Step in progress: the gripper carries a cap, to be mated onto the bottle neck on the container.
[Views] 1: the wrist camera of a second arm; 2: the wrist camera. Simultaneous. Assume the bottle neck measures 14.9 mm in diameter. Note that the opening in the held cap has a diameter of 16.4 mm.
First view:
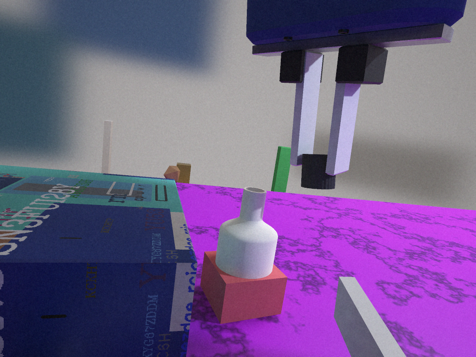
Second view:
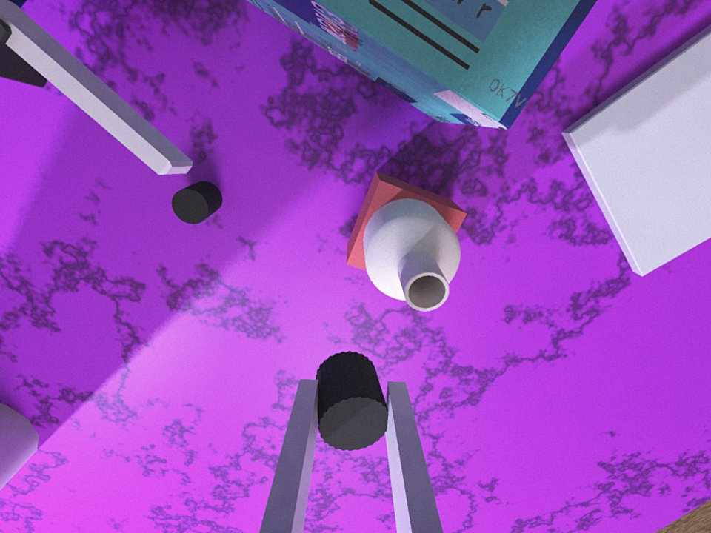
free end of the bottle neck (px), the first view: (255, 189)
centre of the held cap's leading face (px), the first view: (317, 187)
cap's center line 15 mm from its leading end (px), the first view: (318, 163)
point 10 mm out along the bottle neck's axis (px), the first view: (257, 174)
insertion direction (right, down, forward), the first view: [-0.14, 0.97, 0.18]
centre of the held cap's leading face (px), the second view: (345, 376)
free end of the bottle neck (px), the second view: (426, 292)
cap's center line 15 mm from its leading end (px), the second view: (351, 409)
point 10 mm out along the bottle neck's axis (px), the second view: (433, 307)
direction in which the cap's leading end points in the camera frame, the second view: [-0.14, -0.39, 0.91]
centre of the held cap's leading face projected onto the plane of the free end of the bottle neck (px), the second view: (346, 362)
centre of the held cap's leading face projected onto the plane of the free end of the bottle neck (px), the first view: (315, 197)
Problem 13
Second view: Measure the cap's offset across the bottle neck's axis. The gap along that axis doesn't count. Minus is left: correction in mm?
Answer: 31.3 mm
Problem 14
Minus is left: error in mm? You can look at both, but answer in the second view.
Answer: -31.3 mm
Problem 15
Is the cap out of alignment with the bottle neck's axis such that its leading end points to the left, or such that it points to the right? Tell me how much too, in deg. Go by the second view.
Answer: 8 deg left
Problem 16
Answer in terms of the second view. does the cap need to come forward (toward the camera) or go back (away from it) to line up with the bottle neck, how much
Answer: forward, 24.3 mm
